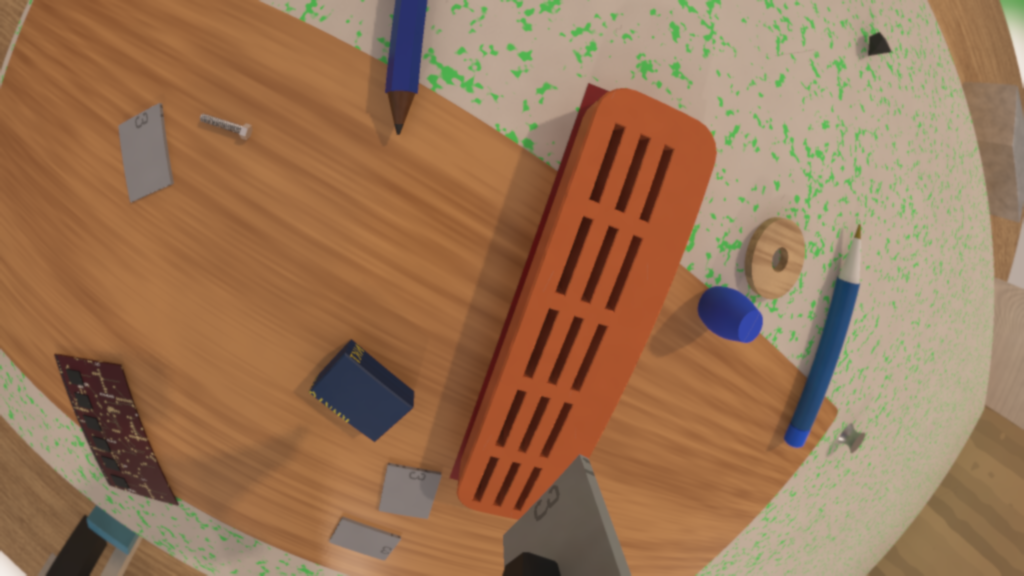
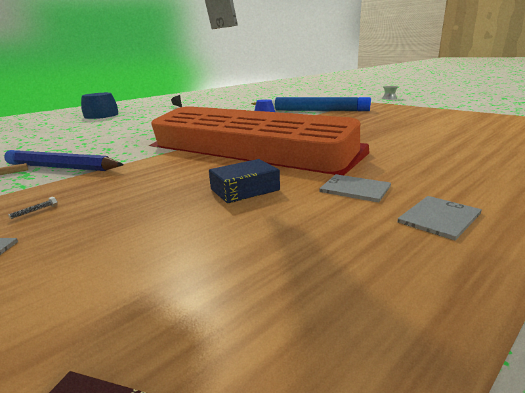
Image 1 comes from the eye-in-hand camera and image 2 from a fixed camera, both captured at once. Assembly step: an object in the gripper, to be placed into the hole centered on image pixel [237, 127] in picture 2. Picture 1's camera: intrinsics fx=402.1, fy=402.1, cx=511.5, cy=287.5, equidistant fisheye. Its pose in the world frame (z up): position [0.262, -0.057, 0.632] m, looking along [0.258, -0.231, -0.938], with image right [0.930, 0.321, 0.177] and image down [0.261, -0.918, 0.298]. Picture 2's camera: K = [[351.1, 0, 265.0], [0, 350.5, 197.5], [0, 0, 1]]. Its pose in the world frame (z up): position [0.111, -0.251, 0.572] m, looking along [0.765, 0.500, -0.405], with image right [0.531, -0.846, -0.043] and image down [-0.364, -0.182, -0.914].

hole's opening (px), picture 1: [540, 344]
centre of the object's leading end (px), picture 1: [543, 499]
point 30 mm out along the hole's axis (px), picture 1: [550, 389]
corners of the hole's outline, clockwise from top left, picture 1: [549, 308], [558, 311], [531, 379], [522, 376]
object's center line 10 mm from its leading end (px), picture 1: [549, 537]
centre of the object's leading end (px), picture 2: [224, 27]
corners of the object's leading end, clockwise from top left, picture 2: [211, 29], [214, 28], [238, 25], [235, 26]
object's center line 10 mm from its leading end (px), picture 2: [220, 8]
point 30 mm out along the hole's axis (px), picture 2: [229, 84]
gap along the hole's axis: 64.7 mm
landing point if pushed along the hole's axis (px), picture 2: [242, 129]
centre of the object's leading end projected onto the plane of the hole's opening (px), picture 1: [525, 358]
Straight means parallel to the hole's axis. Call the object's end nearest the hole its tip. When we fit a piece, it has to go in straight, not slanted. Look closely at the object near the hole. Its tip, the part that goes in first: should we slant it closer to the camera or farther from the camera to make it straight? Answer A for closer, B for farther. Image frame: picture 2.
B
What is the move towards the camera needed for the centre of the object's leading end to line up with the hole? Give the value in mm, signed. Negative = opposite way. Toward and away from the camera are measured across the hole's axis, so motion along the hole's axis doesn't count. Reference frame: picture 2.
-6.0
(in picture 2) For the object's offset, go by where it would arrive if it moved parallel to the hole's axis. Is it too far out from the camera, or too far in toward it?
Too far in toward the camera, 6.0 mm.
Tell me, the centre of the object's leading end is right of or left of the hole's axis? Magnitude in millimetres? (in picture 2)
2.8 mm right
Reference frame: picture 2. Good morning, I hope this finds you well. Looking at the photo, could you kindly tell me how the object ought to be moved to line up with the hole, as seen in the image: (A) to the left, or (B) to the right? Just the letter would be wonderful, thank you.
A
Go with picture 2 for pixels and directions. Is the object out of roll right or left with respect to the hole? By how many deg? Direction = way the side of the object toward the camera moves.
16 degrees left
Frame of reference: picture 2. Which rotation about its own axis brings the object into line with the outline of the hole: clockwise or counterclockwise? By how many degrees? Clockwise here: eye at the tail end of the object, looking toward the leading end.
16 degrees counterclockwise
